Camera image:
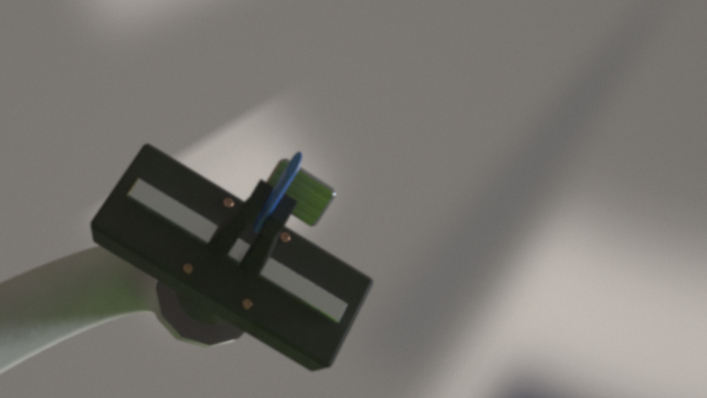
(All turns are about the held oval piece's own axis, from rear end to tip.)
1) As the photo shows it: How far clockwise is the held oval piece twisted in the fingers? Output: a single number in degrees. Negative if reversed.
-6
